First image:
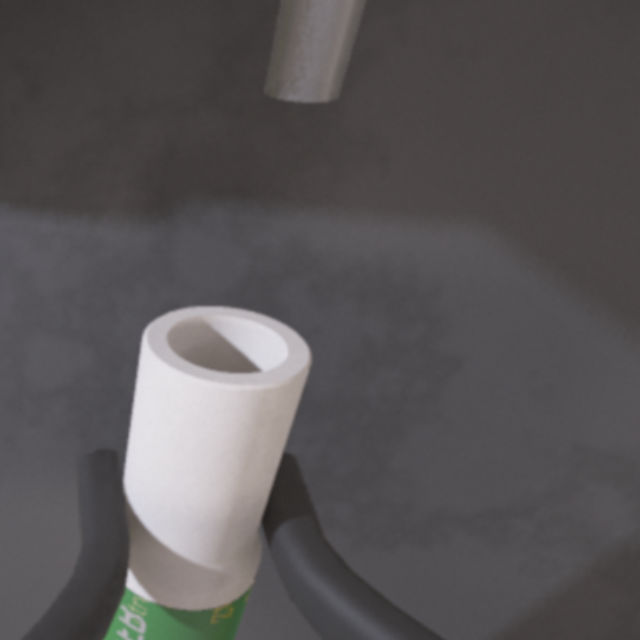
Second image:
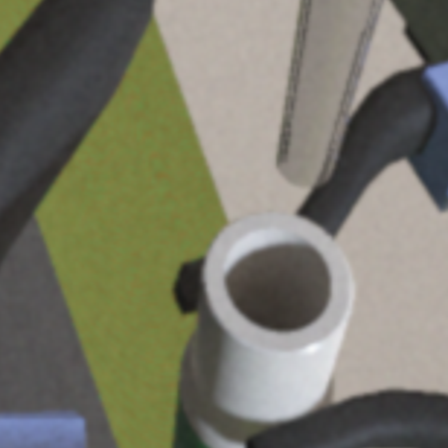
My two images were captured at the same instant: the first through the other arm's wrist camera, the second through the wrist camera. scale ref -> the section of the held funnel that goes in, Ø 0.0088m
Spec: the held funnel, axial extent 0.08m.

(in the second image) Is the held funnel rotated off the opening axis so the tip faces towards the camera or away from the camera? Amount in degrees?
Away, 0.1°
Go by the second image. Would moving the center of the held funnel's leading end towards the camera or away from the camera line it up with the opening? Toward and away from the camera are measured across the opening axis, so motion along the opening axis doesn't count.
Towards
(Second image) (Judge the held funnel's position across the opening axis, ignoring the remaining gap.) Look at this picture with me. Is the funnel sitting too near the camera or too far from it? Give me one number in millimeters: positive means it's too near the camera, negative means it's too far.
-2 mm
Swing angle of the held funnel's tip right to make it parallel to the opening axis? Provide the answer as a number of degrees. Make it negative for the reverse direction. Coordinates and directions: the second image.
0.4
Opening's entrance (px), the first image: x=226, y=342
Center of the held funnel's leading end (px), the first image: x=300, y=93
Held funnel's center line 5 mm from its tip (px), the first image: x=314, y=34
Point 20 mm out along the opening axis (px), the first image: x=262, y=178
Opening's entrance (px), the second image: x=277, y=279
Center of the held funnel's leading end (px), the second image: x=304, y=162
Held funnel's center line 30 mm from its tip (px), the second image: x=336, y=20
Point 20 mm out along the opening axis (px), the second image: x=292, y=209
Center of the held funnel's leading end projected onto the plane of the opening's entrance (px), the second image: x=281, y=266
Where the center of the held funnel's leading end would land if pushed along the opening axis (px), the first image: x=240, y=348
